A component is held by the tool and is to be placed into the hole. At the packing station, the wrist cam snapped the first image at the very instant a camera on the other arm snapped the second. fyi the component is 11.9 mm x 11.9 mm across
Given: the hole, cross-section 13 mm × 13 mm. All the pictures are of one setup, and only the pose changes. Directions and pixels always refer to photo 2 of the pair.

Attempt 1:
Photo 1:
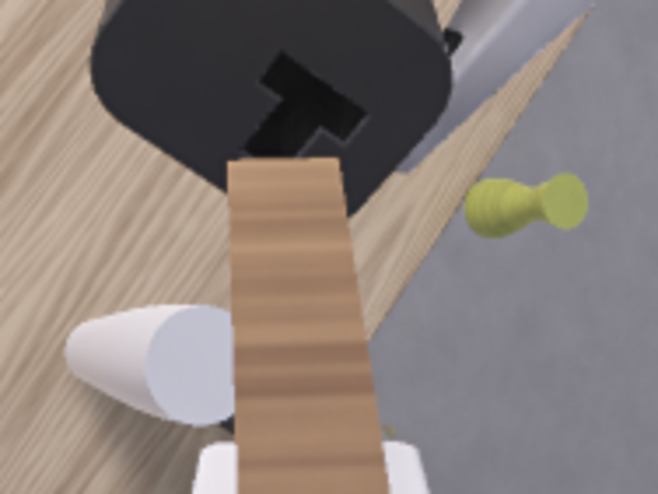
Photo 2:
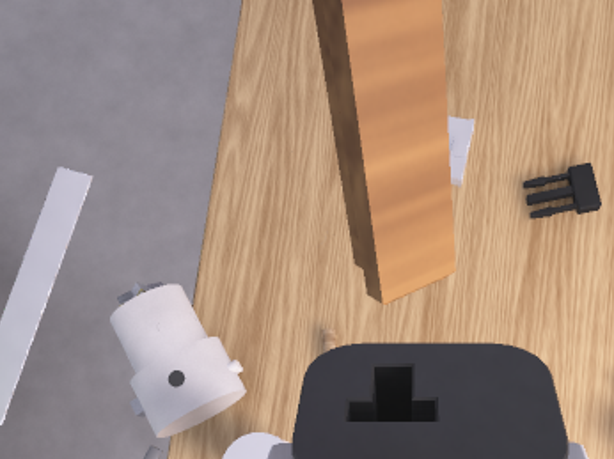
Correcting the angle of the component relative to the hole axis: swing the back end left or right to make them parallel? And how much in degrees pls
5 degrees right
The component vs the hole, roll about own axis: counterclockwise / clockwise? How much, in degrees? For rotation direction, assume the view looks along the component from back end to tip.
37 degrees counterclockwise

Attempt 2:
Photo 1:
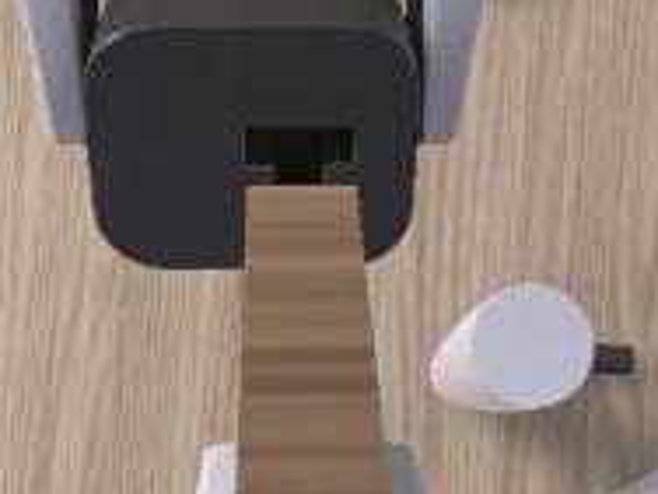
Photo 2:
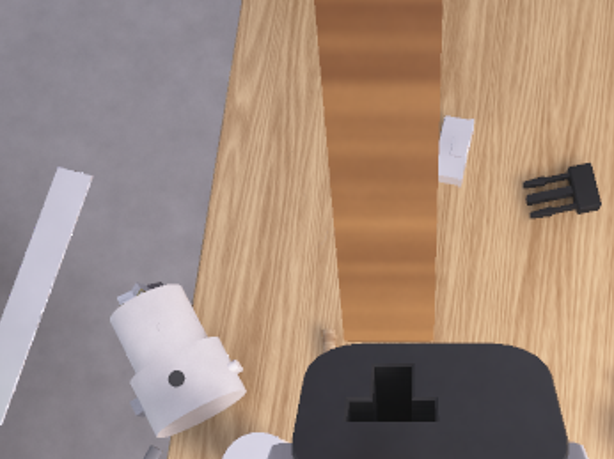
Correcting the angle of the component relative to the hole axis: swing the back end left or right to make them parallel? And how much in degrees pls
0 degrees
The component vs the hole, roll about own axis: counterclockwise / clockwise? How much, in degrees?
0 degrees

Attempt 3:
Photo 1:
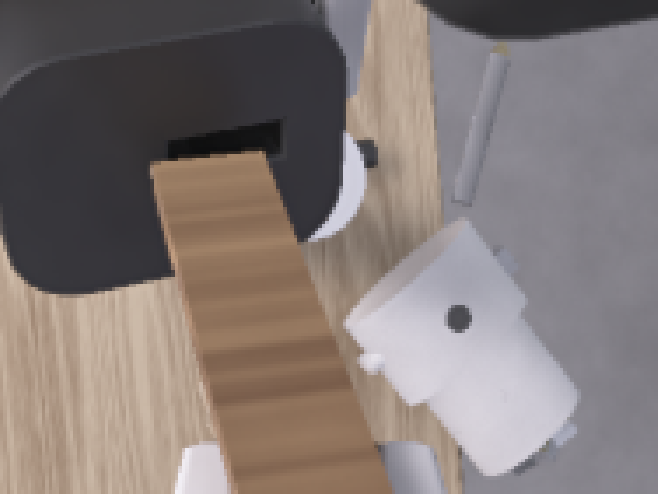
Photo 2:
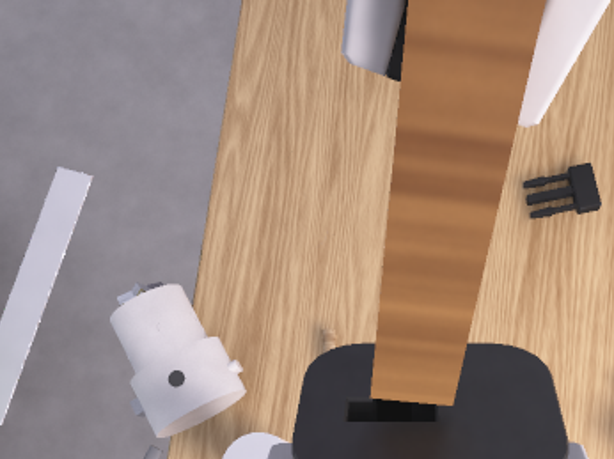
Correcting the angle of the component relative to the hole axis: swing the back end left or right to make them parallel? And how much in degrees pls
6 degrees left
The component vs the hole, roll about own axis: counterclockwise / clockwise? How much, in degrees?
1 degree clockwise

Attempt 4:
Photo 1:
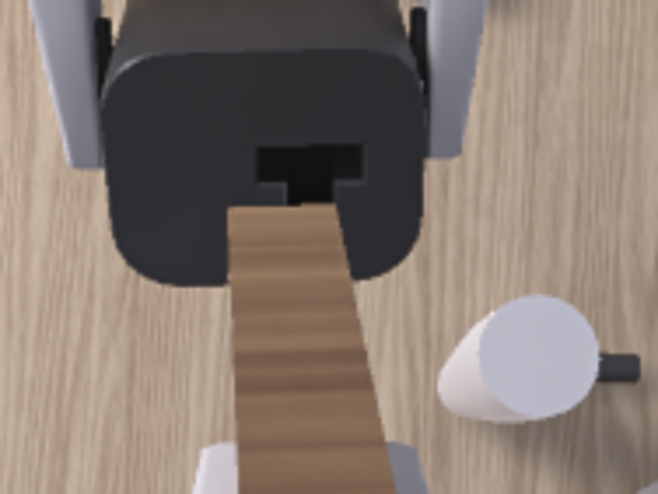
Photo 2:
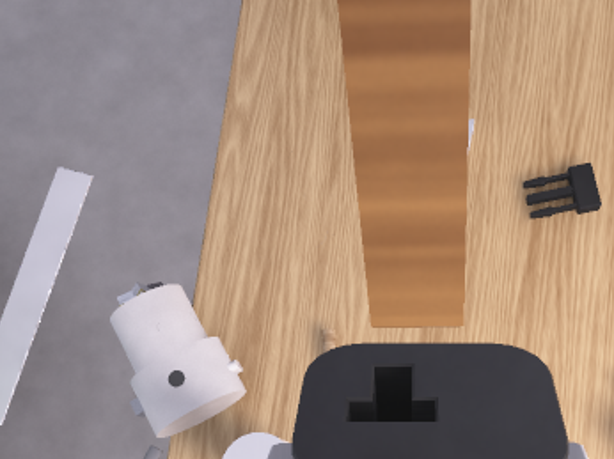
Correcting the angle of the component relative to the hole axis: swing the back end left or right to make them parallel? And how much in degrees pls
2 degrees right
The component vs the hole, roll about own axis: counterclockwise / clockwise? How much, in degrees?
1 degree clockwise

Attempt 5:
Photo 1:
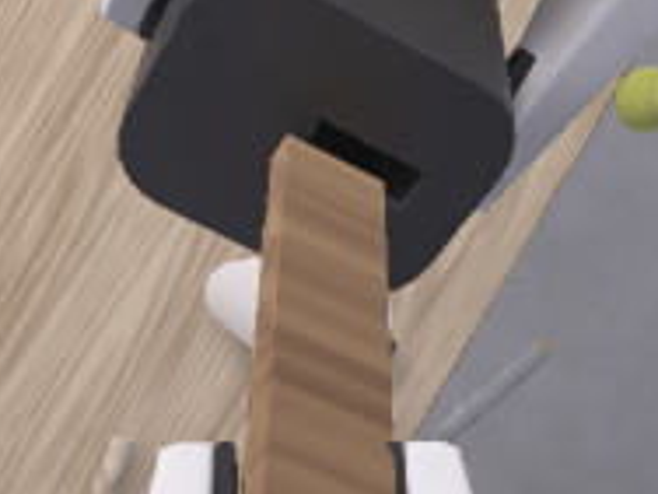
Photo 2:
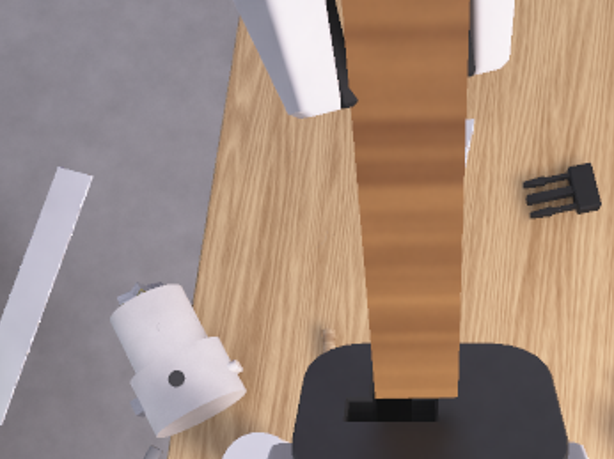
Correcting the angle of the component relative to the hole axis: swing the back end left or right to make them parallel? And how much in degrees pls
1 degree right
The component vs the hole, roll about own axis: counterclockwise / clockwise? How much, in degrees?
0 degrees

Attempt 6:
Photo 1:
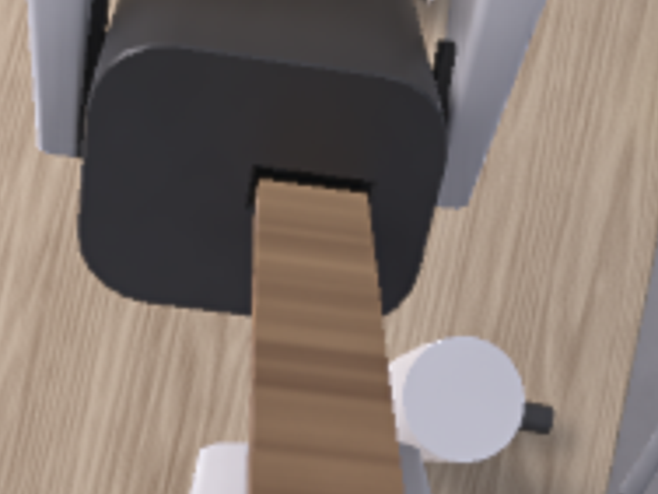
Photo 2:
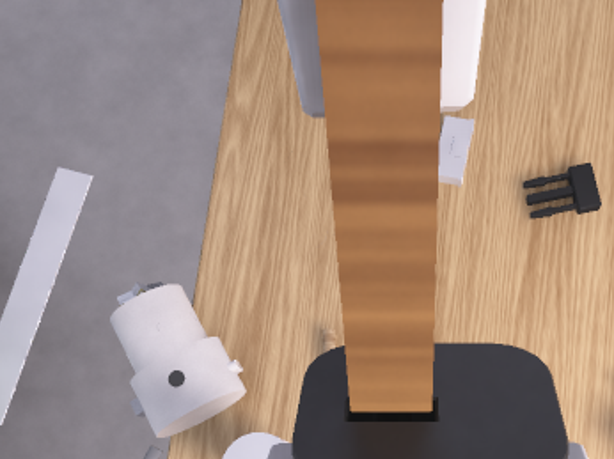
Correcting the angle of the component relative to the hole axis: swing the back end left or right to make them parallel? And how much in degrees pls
0 degrees
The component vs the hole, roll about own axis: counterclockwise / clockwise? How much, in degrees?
0 degrees
